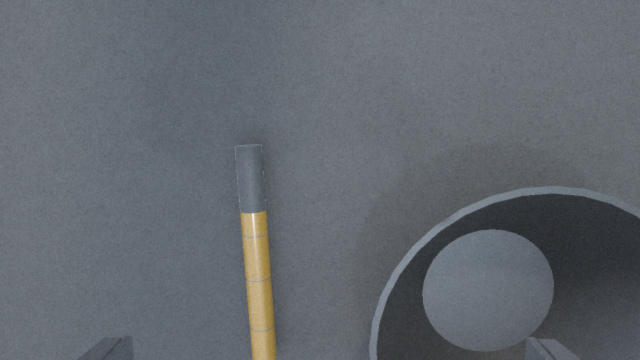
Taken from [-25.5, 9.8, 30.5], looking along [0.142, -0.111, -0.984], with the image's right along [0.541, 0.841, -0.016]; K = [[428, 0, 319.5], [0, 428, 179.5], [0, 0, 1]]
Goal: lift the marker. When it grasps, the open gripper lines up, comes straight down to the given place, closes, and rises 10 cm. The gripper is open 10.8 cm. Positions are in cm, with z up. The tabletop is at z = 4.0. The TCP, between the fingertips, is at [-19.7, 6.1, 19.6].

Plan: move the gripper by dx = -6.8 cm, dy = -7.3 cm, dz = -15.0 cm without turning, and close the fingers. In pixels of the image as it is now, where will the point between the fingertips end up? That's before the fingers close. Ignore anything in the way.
[168, 185]

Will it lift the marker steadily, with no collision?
No

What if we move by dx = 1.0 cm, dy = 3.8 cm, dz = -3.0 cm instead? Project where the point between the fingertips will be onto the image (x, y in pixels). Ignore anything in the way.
[438, 270]

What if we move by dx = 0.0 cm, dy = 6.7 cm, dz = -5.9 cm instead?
[470, 183]

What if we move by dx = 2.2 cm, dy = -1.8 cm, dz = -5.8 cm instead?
[321, 333]

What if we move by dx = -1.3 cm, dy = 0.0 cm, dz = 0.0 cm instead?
[301, 314]
